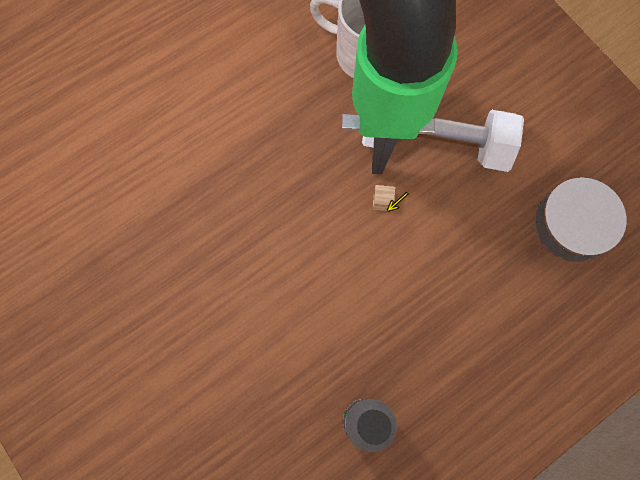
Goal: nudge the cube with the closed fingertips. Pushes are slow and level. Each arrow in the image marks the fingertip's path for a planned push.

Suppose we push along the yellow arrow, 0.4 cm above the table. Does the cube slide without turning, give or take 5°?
No
